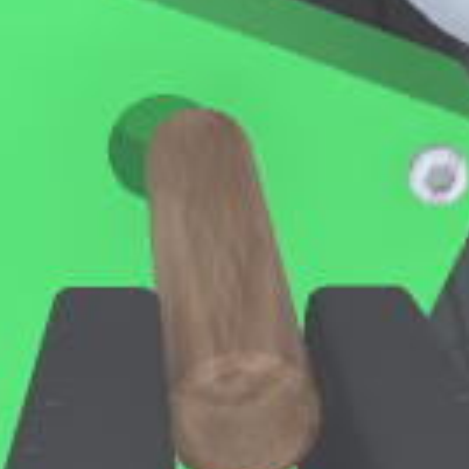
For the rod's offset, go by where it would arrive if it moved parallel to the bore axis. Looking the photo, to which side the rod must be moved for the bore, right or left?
Left
